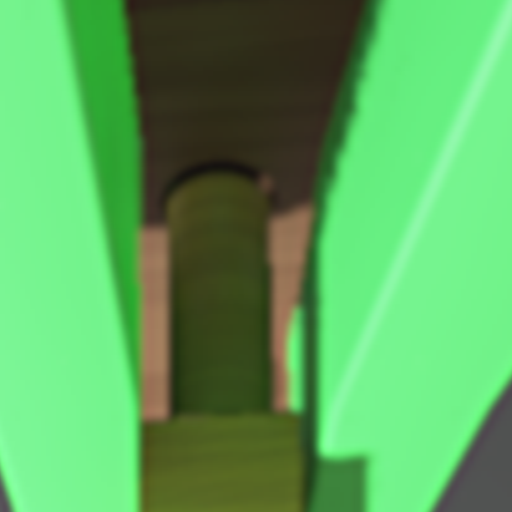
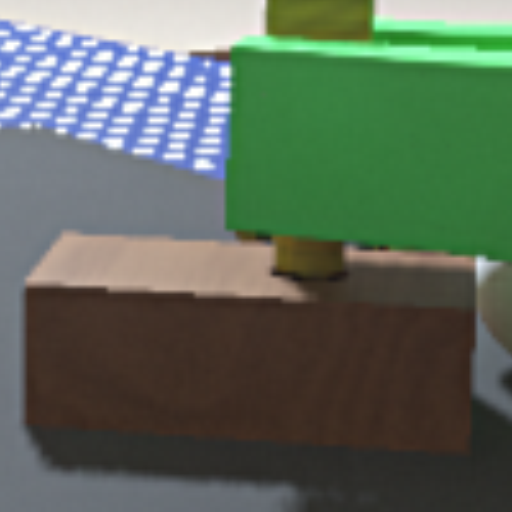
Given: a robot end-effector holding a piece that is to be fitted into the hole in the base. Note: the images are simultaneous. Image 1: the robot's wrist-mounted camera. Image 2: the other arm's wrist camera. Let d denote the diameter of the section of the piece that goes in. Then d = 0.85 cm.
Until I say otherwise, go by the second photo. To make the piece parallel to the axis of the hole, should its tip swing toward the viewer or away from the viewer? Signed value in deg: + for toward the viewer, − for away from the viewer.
0
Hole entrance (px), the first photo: [218, 202]
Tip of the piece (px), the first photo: [218, 203]
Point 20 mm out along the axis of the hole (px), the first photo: [222, 418]
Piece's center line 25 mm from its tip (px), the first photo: [223, 477]
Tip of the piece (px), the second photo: [309, 271]
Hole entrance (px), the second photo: [309, 272]
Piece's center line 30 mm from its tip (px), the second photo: [320, 19]
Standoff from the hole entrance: 0.2 mm
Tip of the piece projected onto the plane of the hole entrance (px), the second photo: [309, 272]
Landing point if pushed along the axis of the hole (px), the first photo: [218, 202]
